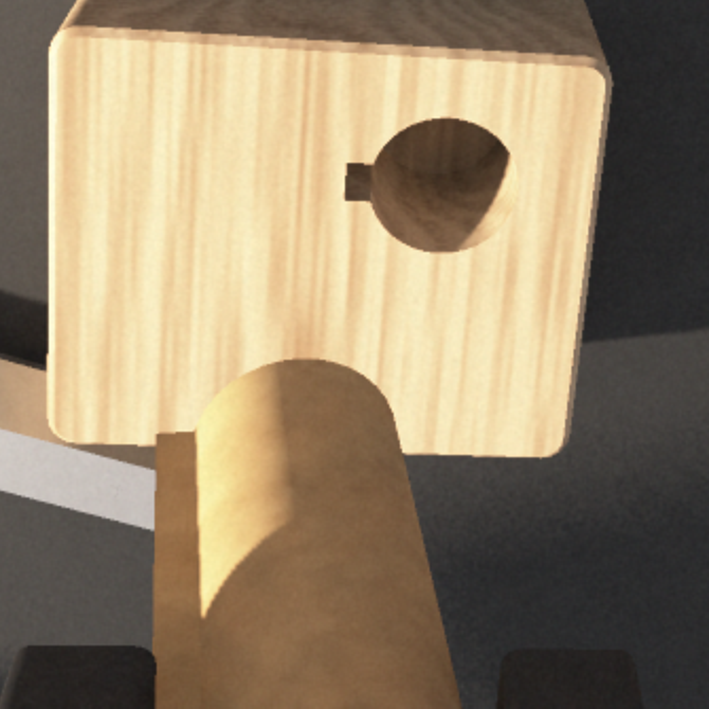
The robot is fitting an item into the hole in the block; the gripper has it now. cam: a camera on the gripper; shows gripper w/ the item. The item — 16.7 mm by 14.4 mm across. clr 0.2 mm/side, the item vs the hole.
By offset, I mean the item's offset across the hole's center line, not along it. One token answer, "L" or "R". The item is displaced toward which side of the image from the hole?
L

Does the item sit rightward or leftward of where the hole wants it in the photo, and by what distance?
Leftward, 11.8 mm

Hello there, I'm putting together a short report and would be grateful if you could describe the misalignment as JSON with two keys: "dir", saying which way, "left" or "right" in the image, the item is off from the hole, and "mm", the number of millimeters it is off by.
{"dir": "left", "mm": 11.8}

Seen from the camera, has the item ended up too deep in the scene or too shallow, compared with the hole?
Too shallow

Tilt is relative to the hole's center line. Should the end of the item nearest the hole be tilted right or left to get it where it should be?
right

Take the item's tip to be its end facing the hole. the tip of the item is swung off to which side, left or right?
left

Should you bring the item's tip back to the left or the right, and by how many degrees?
The right, 8°
